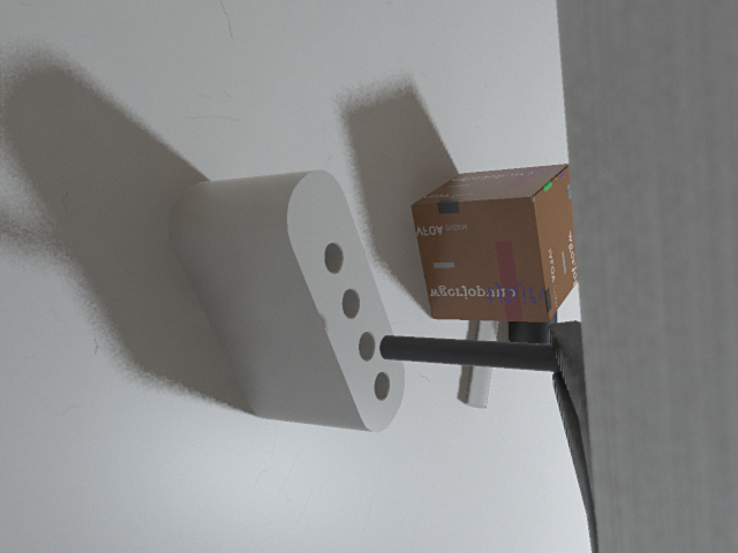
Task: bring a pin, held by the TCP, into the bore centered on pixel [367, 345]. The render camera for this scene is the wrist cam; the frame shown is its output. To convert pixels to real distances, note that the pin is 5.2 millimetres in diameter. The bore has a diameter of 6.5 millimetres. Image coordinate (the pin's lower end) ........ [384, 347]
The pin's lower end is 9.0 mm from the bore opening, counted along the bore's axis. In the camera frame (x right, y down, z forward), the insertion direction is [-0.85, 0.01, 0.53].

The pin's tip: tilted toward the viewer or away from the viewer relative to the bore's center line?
toward
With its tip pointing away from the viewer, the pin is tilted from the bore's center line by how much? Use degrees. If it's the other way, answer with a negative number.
-3
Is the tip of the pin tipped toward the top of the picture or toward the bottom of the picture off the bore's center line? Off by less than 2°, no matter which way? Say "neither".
neither
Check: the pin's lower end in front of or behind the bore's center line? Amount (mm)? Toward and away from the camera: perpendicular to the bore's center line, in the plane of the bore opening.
in front, 7.4 mm
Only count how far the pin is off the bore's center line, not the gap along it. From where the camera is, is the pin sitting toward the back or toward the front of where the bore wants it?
front
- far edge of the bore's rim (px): [374, 346]
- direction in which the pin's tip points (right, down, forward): [-0.87, -0.01, 0.49]
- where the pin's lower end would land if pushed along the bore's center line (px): [349, 345]
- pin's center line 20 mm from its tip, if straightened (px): [471, 351]
